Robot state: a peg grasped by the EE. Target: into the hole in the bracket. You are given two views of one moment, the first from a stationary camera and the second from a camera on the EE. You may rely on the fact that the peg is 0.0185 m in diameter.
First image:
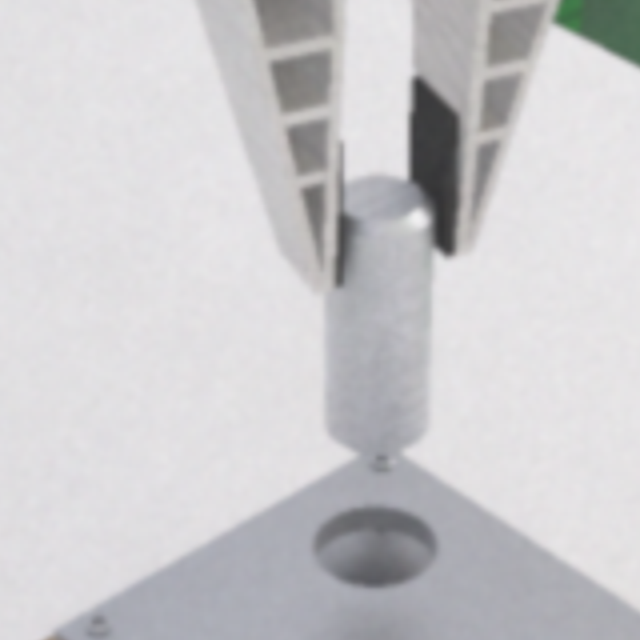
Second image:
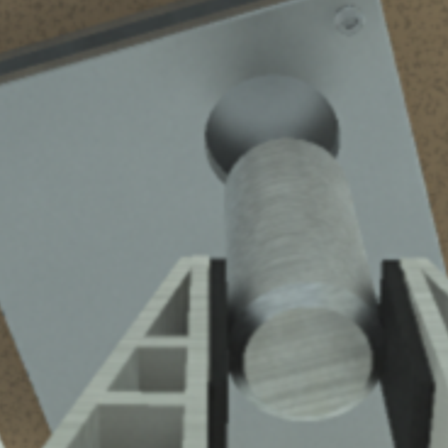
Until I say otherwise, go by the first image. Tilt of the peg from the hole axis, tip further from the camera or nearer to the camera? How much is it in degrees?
0°

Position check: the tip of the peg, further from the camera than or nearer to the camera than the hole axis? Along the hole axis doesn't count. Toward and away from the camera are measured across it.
Further

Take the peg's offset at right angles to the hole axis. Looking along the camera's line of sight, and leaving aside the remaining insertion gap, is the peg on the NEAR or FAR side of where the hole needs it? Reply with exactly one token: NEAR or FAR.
FAR

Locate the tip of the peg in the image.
(377, 431)

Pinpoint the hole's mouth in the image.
(375, 546)

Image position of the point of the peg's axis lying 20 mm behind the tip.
(377, 338)

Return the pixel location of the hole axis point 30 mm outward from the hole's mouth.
(376, 415)

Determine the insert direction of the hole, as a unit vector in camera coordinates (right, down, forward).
[-0.05, 0.80, 0.60]

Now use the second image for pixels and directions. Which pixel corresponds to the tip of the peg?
(285, 191)

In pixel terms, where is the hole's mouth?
(272, 140)

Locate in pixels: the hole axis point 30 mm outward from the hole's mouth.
(280, 215)

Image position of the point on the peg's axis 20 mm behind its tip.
(293, 251)

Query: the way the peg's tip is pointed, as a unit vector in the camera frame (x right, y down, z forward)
[0.03, -0.41, 0.91]

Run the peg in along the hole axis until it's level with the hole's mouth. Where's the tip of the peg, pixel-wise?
(278, 131)

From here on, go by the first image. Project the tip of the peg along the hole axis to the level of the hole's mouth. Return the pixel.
(376, 539)
